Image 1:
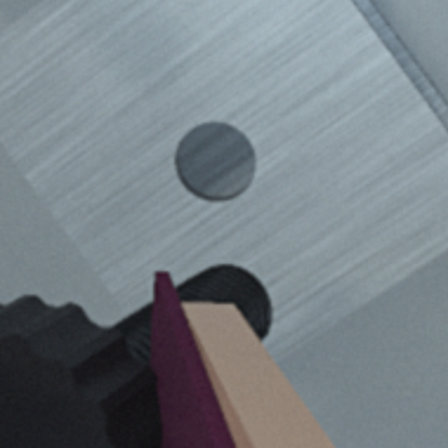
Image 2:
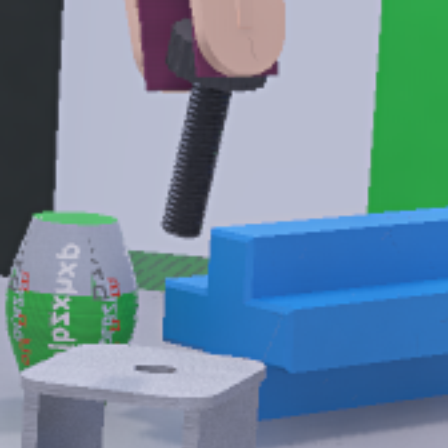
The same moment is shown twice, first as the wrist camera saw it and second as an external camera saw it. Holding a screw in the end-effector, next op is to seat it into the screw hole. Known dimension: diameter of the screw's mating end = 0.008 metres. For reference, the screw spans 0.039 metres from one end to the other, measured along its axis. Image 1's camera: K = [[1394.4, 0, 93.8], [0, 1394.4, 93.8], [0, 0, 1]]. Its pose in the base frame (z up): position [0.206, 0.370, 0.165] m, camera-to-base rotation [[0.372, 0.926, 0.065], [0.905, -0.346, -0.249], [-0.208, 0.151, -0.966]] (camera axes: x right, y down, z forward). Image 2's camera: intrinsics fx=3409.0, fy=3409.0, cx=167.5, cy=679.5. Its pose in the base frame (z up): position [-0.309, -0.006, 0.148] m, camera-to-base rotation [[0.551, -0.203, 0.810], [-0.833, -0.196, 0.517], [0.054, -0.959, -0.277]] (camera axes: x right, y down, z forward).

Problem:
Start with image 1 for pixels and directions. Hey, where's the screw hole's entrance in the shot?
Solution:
[215, 162]

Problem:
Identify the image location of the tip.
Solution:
[230, 307]

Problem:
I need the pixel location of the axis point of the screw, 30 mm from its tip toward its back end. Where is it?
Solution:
[62, 427]

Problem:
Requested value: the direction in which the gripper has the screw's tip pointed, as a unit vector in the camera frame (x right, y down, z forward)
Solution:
[0.46, -0.13, 0.88]

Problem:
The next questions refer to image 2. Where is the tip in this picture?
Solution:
[181, 230]

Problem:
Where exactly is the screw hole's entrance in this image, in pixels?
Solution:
[155, 369]

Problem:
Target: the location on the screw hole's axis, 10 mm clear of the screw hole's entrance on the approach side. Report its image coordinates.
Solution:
[158, 317]

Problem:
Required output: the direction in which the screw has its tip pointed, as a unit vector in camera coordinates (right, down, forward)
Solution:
[-0.20, 0.86, 0.48]

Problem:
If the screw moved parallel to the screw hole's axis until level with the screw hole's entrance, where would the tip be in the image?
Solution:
[173, 362]

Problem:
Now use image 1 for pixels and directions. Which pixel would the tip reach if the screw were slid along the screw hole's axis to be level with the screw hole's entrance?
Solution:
[258, 233]

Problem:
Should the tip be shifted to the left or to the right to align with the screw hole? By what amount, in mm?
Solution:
Left, 4.6 mm

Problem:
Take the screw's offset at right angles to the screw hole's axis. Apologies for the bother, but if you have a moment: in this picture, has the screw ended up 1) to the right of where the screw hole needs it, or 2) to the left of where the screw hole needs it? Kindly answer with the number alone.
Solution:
1

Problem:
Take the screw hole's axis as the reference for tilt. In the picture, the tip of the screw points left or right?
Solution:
right

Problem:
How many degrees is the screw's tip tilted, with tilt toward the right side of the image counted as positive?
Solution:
15°

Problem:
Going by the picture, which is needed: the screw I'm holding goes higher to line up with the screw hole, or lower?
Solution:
higher

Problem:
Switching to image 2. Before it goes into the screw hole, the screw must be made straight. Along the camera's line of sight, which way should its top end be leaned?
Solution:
Away from the camera
